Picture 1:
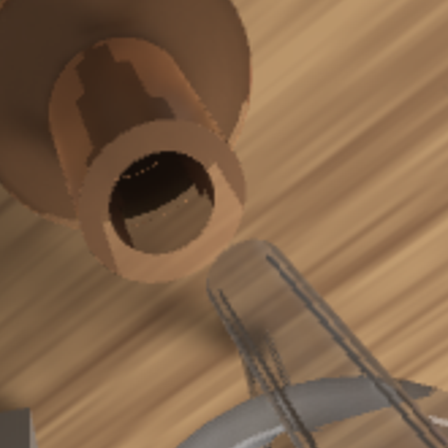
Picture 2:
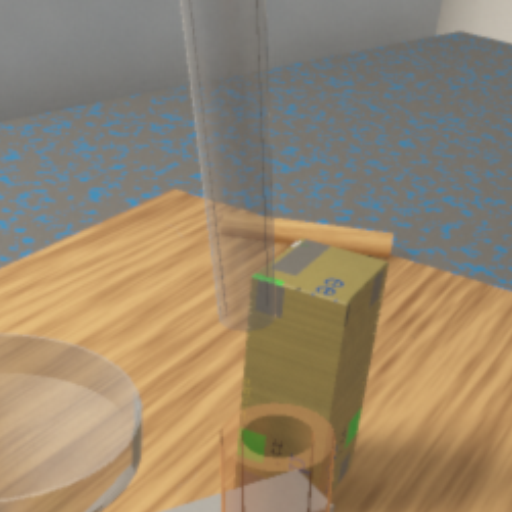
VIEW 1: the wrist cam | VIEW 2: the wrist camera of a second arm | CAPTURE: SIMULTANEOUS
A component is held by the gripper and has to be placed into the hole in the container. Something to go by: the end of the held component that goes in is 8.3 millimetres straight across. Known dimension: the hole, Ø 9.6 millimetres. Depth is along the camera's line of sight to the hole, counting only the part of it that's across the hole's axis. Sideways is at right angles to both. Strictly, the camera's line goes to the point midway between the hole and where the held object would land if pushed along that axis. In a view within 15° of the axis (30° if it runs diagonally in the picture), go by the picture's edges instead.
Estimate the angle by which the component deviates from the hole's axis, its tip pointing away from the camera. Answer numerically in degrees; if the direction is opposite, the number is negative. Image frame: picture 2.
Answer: 1.0
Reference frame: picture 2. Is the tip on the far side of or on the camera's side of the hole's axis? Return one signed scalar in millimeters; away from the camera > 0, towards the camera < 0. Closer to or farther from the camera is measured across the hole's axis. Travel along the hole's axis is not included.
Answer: -1.3
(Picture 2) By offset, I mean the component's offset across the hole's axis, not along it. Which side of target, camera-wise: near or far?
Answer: Near.
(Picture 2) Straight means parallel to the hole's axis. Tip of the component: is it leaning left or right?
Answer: Right.
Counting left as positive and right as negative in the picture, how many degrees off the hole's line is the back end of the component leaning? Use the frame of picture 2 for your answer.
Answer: 3.8°
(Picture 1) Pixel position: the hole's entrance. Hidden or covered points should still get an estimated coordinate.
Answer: x=161, y=203
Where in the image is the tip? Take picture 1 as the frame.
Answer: x=247, y=279
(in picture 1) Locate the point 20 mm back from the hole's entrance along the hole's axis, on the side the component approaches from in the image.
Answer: x=200, y=287
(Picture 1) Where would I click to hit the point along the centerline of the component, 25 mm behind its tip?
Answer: x=351, y=424
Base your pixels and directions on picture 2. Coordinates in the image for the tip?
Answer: x=247, y=316
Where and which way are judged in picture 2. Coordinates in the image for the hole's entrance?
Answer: x=277, y=435
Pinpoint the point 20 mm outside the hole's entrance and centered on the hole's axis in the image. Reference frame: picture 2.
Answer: x=281, y=296
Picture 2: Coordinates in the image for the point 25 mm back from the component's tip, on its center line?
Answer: x=230, y=90
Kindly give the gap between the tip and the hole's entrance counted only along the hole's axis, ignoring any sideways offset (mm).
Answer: 18.0 mm
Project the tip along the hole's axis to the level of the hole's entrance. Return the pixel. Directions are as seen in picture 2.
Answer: x=247, y=440
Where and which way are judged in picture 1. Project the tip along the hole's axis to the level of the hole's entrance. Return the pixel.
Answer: x=206, y=204
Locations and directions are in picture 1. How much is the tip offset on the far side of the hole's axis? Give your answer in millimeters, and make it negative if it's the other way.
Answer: 2.2
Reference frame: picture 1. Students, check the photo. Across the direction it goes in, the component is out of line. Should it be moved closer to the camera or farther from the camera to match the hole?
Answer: Closer
